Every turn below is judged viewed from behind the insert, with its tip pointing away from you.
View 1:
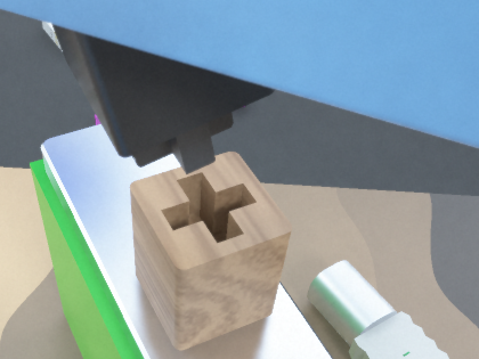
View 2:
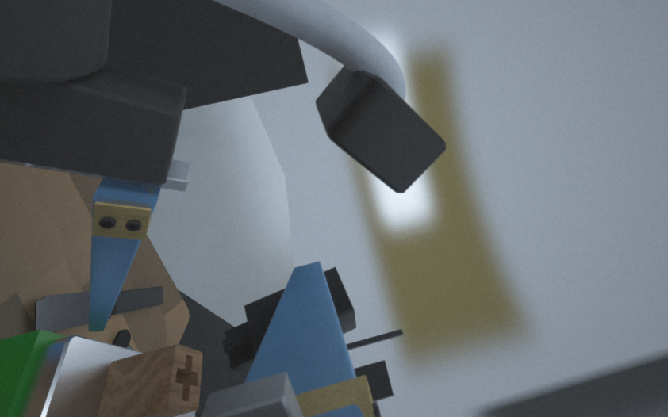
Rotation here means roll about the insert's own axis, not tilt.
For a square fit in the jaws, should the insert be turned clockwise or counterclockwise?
clockwise
